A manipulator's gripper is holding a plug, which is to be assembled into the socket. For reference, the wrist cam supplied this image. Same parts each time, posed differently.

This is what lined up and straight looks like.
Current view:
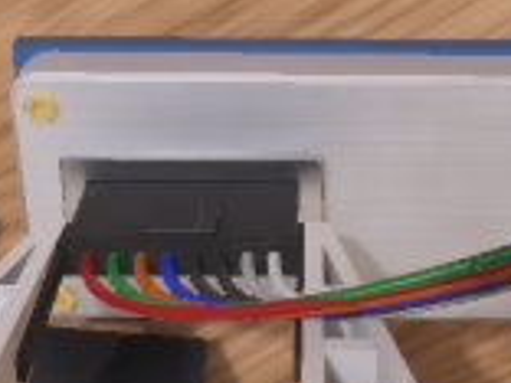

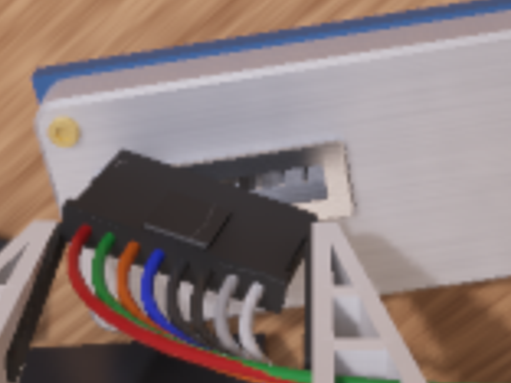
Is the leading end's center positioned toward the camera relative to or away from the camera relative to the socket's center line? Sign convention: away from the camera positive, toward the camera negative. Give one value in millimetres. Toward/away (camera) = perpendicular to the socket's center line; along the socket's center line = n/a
-3
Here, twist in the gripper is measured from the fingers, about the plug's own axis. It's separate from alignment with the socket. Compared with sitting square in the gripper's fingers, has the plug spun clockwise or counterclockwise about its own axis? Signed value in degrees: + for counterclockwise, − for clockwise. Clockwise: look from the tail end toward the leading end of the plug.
-11.1

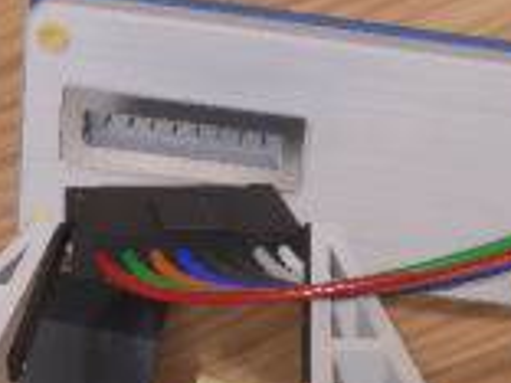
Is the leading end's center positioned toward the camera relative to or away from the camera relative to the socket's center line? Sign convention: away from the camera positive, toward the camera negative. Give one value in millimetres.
5
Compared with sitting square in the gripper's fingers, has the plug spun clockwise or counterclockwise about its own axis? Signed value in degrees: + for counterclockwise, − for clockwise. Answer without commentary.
-6.4

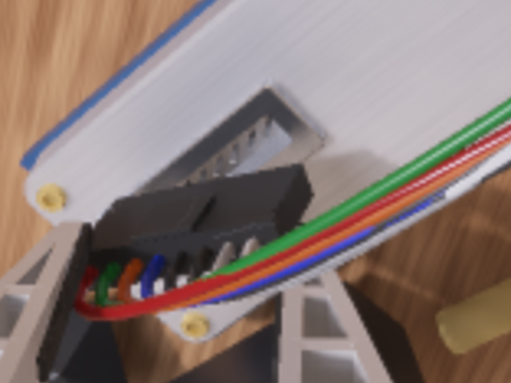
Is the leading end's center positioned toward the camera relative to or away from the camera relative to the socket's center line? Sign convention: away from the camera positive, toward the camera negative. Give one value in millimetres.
-4
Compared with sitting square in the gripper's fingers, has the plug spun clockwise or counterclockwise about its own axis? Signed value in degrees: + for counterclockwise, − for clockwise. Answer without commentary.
19.1

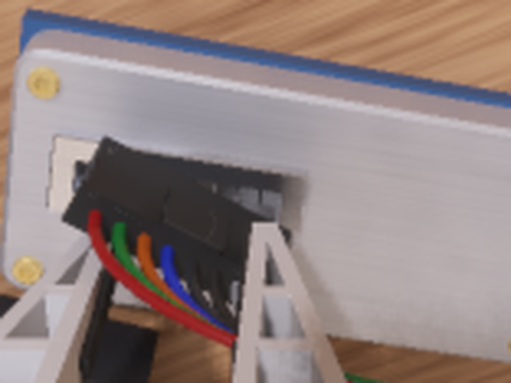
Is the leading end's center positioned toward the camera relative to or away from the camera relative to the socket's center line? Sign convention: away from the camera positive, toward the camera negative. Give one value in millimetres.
-2
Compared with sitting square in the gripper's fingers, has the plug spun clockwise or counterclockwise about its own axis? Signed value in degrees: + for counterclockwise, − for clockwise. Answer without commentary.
-30.3
